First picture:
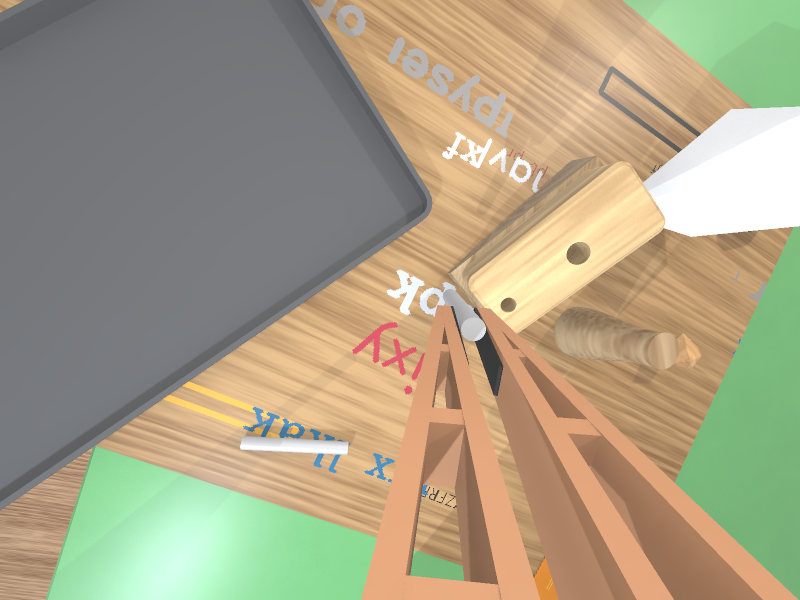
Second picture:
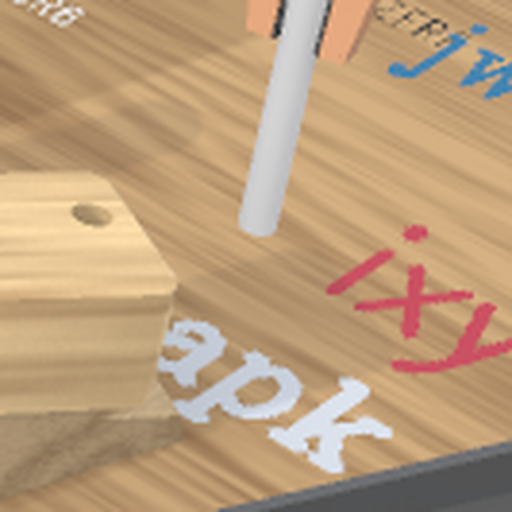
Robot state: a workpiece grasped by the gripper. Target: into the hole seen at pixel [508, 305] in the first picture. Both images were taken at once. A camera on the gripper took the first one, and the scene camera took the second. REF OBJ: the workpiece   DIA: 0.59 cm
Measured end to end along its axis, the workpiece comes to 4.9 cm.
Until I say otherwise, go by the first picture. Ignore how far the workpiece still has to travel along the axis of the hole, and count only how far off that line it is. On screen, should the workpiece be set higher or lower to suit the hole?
lower

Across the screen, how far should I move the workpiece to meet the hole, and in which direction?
27 mm to the right

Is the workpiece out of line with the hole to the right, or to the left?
left

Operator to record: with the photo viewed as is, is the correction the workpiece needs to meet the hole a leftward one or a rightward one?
Rightward

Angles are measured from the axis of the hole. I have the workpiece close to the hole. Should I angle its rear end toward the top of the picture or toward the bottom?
Bottom

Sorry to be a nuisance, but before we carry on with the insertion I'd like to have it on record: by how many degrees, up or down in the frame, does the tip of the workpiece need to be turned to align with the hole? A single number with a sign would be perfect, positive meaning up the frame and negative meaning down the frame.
+5°

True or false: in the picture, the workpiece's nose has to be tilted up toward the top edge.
True
